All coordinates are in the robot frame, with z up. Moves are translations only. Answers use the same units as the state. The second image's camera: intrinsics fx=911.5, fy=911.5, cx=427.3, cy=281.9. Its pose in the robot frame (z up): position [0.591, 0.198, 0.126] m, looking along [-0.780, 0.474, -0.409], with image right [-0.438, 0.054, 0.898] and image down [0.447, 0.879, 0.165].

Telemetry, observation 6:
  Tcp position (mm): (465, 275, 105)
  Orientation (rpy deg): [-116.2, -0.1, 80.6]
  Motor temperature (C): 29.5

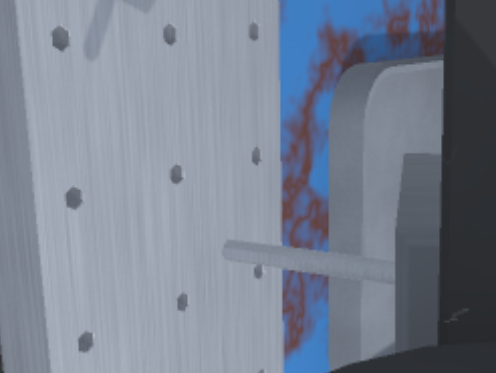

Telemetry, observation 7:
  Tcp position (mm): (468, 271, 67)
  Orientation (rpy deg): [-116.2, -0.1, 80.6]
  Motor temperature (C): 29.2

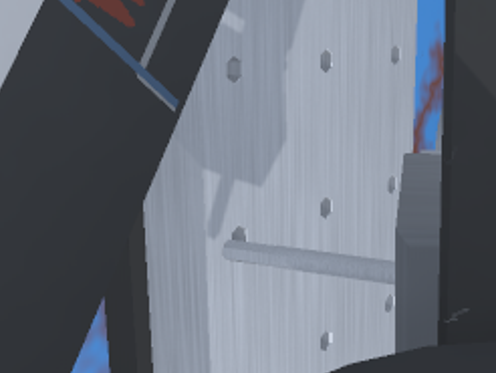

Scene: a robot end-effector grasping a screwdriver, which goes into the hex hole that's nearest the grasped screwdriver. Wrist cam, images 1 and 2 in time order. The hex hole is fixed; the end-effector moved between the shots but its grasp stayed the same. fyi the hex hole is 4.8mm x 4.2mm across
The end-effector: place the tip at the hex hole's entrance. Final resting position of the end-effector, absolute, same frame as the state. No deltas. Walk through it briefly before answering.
Now at (468, 271, 67)
Move by (-8, 2, -4)
x: 468 - 8 = 460
y: 271 + 2 = 273
z: 67 - 4 = 63
Answer: (460, 273, 63)
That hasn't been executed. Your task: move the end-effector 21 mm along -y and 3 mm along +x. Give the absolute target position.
(471, 250, 67)
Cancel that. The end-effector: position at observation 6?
(465, 275, 105)
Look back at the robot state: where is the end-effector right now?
(468, 271, 67)
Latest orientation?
[-116.2, -0.1, 80.6]
